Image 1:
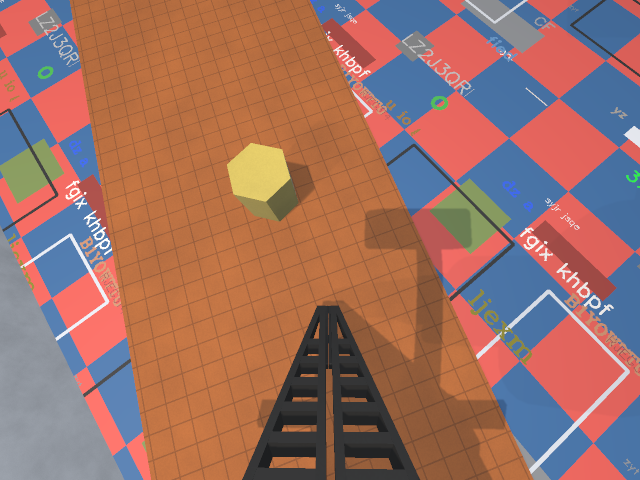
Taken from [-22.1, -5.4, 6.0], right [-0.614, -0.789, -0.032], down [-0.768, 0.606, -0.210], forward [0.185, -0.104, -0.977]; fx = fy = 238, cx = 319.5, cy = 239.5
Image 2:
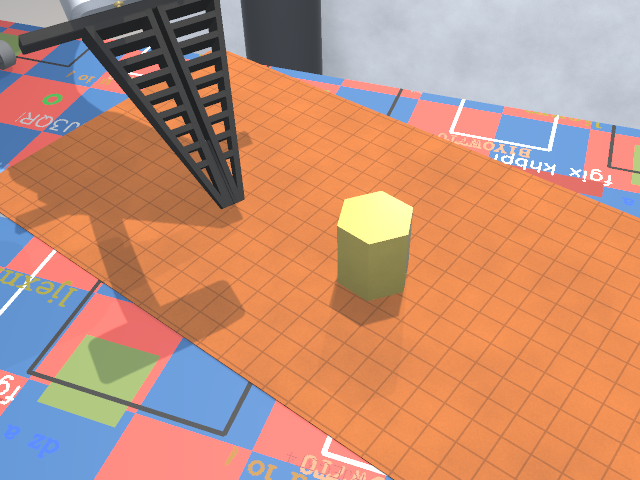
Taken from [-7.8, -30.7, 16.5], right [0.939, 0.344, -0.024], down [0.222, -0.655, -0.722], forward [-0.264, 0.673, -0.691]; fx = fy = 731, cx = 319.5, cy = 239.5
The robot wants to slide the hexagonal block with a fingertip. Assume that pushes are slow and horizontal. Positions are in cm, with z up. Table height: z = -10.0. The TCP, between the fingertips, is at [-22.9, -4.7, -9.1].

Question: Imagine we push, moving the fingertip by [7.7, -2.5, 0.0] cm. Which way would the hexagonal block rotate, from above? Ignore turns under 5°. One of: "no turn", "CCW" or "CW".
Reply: CCW

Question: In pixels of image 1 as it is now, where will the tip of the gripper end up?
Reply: [286, 192]

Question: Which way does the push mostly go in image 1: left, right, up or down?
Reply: up

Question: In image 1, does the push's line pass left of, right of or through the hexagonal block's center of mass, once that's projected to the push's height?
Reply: Right of it
